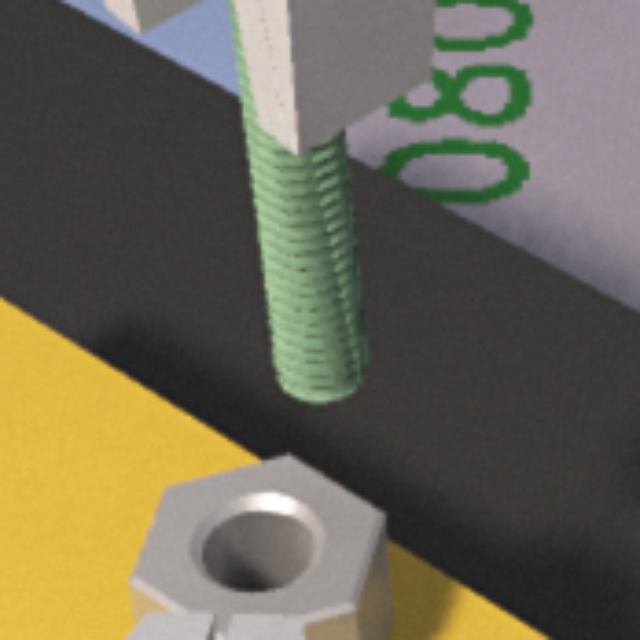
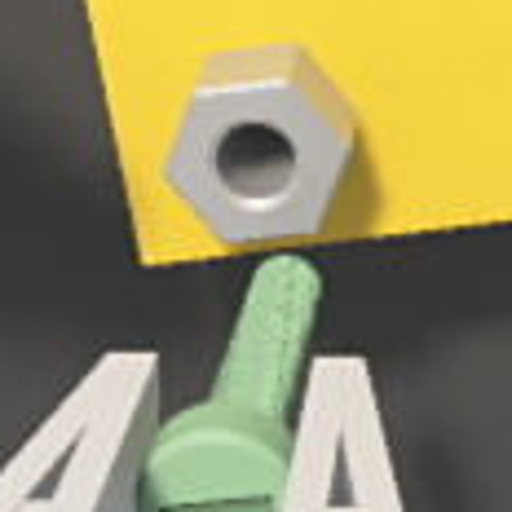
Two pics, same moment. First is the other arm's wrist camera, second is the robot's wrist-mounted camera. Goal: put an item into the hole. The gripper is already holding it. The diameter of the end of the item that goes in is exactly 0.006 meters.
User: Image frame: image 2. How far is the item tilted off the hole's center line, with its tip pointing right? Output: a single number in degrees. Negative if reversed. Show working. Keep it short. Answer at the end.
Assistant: Tip at (287, 287)
30 mm back along its center line: (236, 447)
If it were straight, that would be at (249, 461)
The difference has a component of 15.7 px left
At about 14.0 px/mm, that's 15.7 / 14.0 = 1.1 mm
Its back end leans asin(1.1 / 30) = 2° that way, so its tip points right
Answer: +2
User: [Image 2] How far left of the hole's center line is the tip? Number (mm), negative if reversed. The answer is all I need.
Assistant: -5.3
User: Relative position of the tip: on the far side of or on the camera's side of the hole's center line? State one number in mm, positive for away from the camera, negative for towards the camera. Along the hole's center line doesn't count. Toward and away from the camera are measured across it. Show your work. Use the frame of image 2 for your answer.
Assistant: Image 2: tip at (287, 287), hole at (254, 164)
Image 1: tip at (322, 371), hole at (257, 542)
Let g be the gap along the axis, d the offset away from image 2's camera, and s the offset to the right in image 2
s ≈ 5.3 mm
In image 2 it looks 9.3 mm out along the axis: 0.38 g + 0.93 d - 0.04 s = 9.3
In image 1 it looks 10.2 mm out along the axis: 0.69 g + 0.22 d + 0.69 s = 10.2
Solving: g = 7.2 mm, d = 7.3 mm
Answer: +7.3
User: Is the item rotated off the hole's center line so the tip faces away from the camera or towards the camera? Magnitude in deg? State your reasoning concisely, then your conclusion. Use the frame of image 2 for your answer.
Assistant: If it were straight, the item would be seen about 25° from end-on
It's seen about 24° from end-on
Its back end leans 25 - 24 = 1° towards the camera, so its tip points away from the camera
Answer: away, 1°
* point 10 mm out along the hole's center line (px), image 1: (243, 429)
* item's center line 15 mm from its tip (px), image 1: (303, 196)
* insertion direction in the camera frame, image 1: [0.01, 0.74, 0.68]
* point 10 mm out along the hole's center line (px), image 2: (242, 207)
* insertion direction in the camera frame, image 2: [0.00, -0.36, 0.93]
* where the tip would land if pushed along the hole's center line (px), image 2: (294, 253)
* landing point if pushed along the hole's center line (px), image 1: (330, 452)
